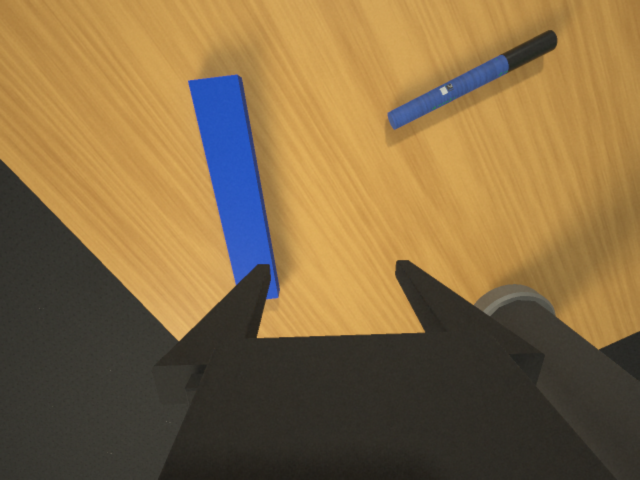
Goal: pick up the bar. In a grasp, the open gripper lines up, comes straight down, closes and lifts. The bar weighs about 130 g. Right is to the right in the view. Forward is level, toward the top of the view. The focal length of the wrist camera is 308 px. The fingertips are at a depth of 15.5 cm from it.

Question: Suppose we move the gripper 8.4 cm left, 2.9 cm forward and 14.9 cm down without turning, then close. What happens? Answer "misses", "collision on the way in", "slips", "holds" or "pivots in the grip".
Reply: holds

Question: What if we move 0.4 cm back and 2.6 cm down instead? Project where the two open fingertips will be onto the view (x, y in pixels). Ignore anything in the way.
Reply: (276, 258) and (383, 255)

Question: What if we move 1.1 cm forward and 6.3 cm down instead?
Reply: (280, 215) and (373, 213)
